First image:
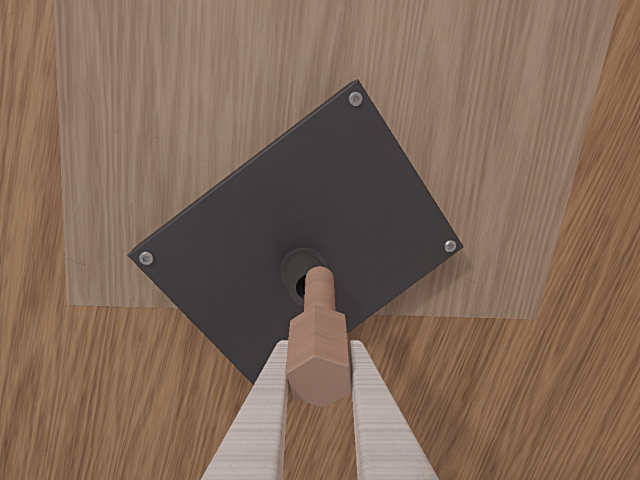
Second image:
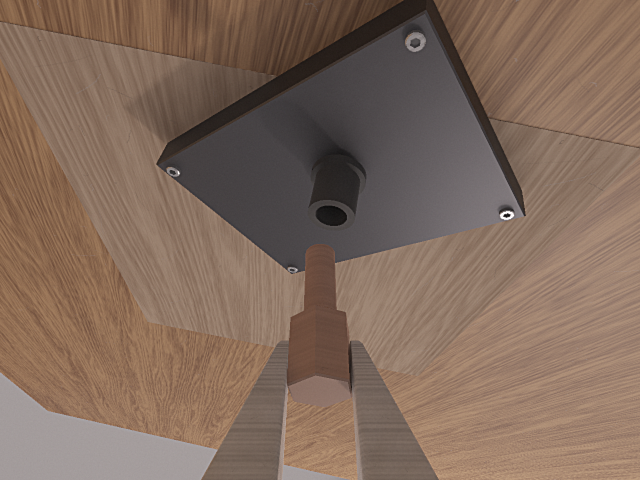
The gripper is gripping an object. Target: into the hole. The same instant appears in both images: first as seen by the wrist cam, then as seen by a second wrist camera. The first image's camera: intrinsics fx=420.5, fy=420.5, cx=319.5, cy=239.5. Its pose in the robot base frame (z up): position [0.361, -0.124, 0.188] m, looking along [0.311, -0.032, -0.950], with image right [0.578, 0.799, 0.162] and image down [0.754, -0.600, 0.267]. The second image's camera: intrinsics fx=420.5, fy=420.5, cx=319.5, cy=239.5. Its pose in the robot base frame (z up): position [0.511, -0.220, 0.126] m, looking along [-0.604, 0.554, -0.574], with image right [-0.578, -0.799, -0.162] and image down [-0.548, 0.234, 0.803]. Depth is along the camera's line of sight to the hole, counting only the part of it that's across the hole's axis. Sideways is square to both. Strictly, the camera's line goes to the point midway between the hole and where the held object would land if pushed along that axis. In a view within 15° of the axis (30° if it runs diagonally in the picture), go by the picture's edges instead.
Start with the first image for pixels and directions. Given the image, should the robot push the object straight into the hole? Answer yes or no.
No. Swing the object's tail end 12 degrees to the right and 7 degrees toward the viewer, pivoting on its tip. Shift the object 4.6 mm to the left and 6.5 mm away from the viewer. Then slide it straight in.
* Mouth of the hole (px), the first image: [310, 287]
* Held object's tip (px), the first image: [319, 278]
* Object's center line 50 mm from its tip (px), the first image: [319, 381]
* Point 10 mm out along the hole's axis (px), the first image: [313, 297]
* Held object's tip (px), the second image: [320, 254]
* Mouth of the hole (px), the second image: [331, 216]
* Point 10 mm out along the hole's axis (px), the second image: [326, 238]
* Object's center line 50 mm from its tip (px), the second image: [320, 389]
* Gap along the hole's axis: 11.4 mm
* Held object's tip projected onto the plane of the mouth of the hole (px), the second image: [325, 228]
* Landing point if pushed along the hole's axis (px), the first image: [315, 268]
